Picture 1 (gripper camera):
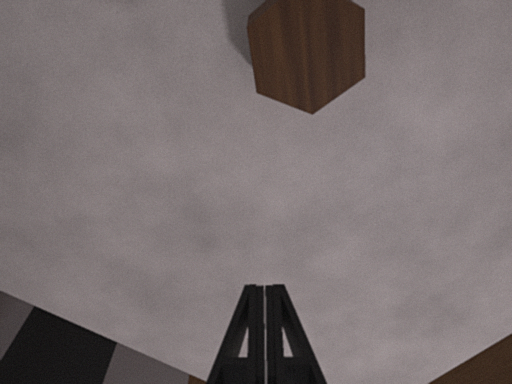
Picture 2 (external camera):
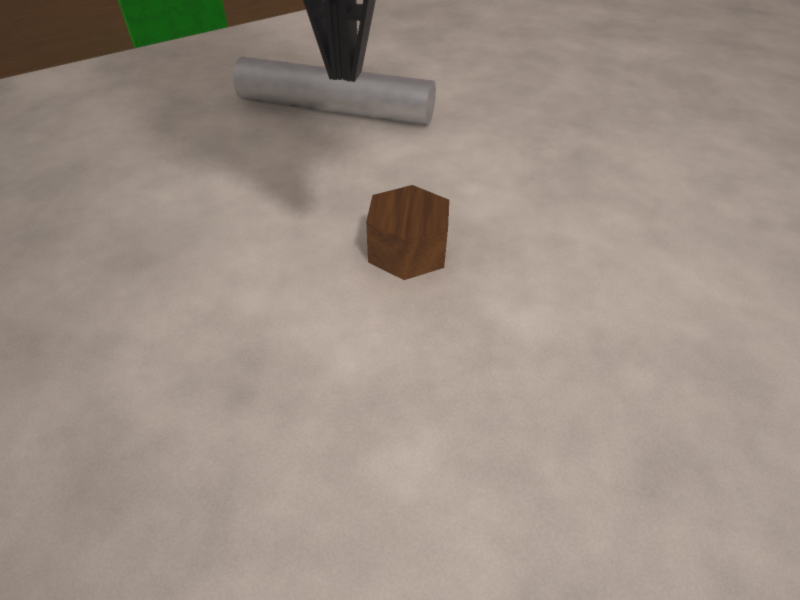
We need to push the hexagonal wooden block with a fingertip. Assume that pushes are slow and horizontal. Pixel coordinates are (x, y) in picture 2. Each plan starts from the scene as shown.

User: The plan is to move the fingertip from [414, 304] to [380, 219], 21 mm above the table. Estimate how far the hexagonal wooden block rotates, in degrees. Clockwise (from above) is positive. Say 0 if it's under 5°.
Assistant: 28

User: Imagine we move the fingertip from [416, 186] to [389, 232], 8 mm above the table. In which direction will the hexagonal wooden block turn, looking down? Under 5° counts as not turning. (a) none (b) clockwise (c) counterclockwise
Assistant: c

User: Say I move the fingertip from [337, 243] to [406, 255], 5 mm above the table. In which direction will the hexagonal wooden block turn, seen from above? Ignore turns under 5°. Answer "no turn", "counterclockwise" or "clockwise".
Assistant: counterclockwise

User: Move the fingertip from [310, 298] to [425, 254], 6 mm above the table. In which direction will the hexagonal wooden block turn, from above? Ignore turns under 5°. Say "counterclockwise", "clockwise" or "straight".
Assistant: counterclockwise

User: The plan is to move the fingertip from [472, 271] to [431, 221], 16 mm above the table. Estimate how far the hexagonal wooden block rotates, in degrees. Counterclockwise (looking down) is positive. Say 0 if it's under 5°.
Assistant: 36

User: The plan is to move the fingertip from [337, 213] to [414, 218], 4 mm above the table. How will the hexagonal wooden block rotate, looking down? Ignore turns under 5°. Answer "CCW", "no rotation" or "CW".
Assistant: CW

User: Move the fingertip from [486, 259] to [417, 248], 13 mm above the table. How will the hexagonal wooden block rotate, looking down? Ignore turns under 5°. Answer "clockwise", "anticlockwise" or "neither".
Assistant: clockwise

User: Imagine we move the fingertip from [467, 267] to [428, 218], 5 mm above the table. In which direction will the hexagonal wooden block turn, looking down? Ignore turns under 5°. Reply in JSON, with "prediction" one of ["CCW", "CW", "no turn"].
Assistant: {"prediction": "CCW"}

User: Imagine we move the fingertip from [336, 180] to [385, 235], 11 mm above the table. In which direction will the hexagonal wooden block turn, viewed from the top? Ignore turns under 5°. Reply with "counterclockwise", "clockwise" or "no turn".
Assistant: counterclockwise
